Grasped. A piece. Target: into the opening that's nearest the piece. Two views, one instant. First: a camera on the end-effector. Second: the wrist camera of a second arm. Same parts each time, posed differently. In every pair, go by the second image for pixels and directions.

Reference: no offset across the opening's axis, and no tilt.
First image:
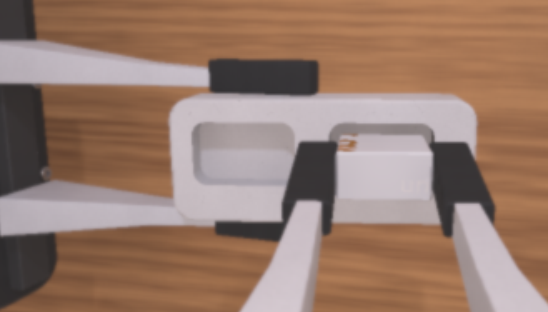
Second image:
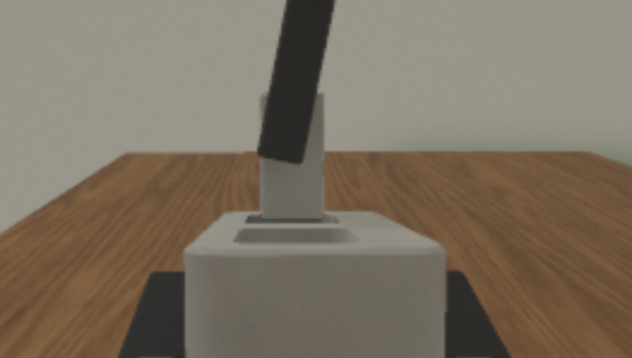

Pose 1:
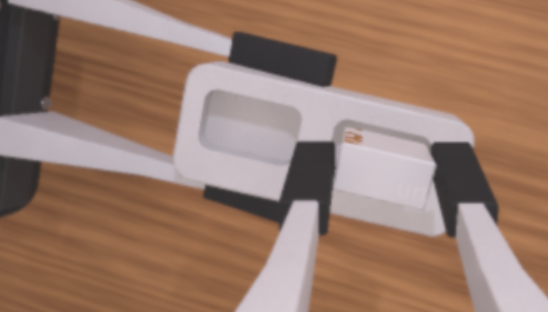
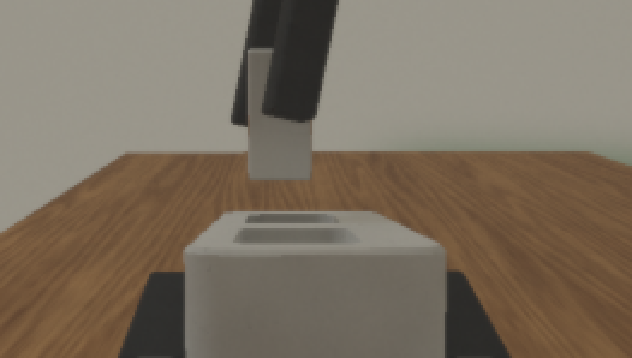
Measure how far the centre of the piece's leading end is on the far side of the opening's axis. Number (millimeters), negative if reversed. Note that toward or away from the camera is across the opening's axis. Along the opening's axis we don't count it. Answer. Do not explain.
-0.1
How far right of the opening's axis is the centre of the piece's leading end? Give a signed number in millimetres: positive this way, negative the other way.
-2.2
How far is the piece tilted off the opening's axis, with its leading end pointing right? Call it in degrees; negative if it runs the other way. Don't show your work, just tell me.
0.0
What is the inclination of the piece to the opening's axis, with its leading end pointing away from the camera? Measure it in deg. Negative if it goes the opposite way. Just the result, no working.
0.0
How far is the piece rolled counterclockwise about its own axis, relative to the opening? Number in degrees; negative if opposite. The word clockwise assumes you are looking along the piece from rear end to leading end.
0.0

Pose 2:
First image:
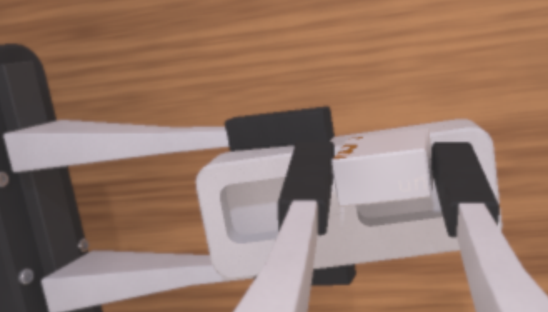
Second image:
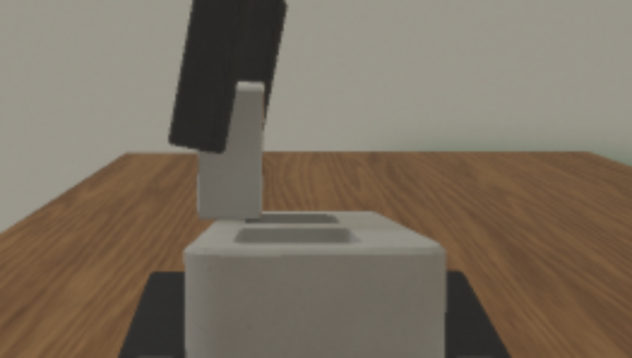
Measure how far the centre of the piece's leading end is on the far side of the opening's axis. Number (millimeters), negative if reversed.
-2.3
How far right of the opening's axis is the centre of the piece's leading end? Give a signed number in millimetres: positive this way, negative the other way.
-11.3
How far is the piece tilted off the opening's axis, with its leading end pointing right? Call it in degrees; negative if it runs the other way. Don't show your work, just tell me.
-1.2
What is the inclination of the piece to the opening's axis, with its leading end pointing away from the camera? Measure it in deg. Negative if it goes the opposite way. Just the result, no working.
+8.3
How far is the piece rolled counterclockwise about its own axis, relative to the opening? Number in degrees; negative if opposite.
+1.0

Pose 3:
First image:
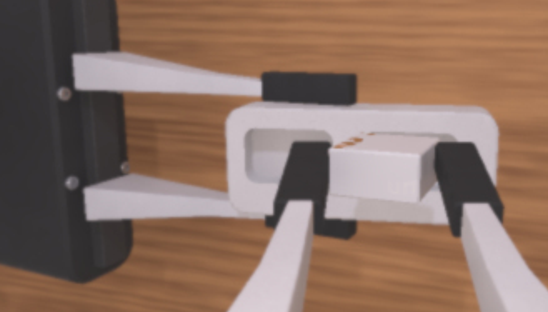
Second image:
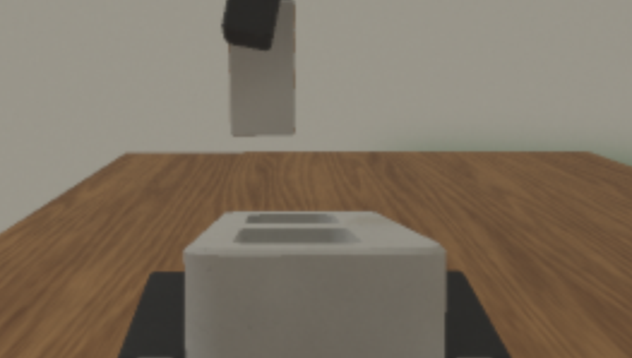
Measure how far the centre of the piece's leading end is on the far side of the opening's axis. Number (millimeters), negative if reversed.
-2.2
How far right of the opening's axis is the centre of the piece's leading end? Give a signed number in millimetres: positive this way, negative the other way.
-5.2
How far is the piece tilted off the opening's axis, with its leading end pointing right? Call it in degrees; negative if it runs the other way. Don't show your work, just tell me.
+0.3
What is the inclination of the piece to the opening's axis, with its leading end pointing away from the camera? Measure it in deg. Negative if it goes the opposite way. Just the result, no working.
+11.0
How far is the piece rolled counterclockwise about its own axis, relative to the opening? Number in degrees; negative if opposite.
0.0

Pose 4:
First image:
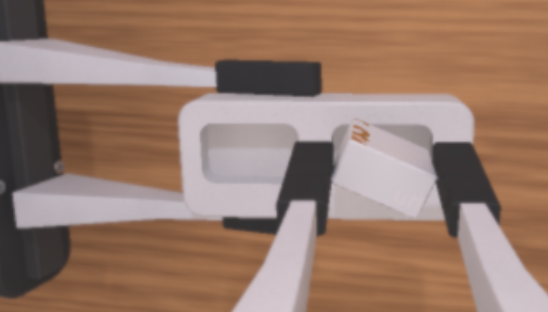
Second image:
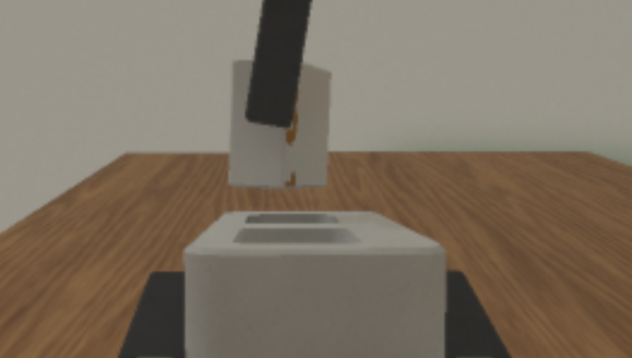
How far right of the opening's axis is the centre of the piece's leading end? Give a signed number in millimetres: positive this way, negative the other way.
-2.3
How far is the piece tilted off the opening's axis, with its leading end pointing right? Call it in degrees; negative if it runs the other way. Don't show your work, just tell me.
-2.2
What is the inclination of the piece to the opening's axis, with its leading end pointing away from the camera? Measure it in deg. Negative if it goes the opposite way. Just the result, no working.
+0.5
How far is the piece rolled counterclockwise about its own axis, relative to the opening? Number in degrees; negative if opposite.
-23.7
